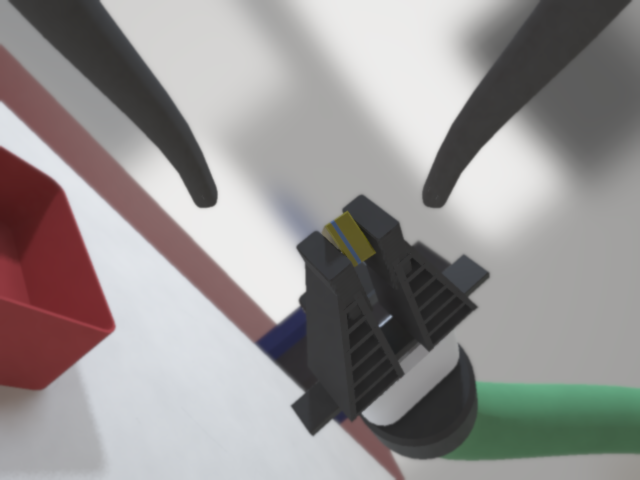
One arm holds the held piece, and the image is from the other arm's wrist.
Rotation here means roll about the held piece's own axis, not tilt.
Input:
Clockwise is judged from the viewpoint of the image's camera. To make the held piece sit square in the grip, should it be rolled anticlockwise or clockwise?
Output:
anticlockwise

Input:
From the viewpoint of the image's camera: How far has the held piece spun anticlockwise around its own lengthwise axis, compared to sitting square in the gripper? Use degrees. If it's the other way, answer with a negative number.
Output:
-6

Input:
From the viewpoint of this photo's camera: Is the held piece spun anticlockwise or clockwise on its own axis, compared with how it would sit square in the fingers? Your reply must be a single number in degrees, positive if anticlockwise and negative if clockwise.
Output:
-6

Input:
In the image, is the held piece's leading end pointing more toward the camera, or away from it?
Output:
toward

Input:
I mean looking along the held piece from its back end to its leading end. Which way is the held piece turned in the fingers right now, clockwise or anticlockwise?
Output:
anticlockwise
